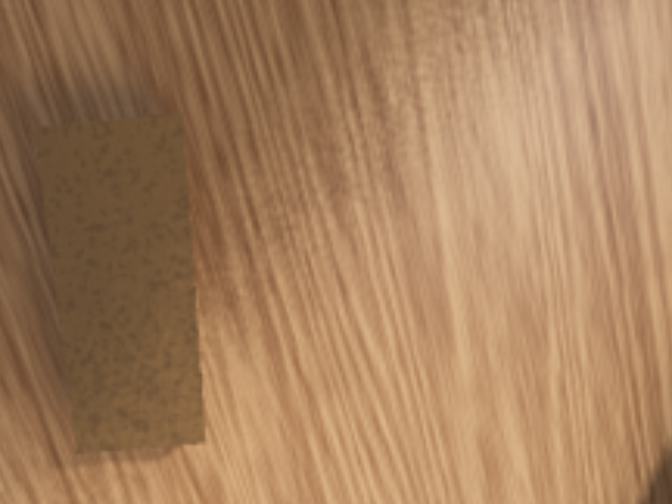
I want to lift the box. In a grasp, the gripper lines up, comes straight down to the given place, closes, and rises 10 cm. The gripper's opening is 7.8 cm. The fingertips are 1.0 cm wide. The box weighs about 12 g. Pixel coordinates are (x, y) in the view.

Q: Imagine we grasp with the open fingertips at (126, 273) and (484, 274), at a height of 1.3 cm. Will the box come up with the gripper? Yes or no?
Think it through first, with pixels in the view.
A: Way in: a finger hits the box at (120, 240).
Answer: No
